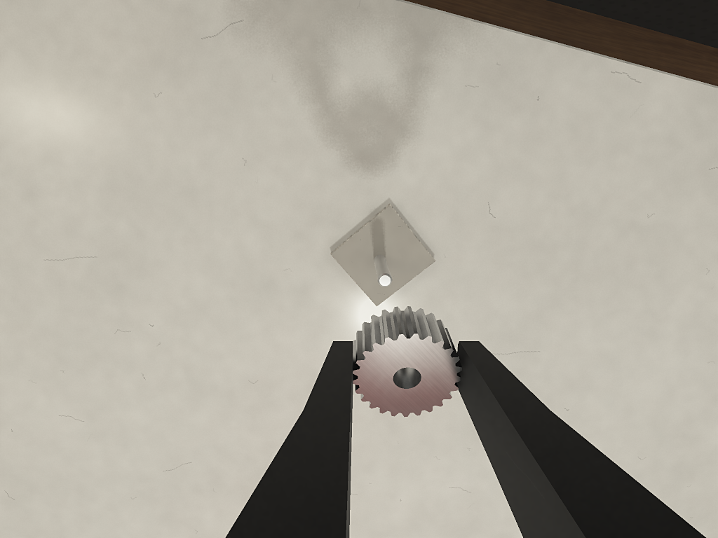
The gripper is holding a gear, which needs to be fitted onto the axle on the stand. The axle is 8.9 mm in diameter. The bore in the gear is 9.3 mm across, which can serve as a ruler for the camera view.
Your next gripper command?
Tilt the gear's rear end 3° to the right and 10° toward the viewer, pivoting on its leading end. Then guide it straight on.

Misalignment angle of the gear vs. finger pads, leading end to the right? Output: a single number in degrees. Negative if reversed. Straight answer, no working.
0
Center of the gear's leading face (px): (401, 347)
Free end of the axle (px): (385, 280)
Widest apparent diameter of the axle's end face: 11 px
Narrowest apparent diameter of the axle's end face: 10 px
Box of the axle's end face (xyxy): [379, 275, 390, 285]
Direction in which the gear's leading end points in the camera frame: [0.00, -0.44, 0.90]
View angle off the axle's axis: 18°
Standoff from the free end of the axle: 82 mm
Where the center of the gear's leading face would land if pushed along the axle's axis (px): (385, 280)
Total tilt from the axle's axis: 10°
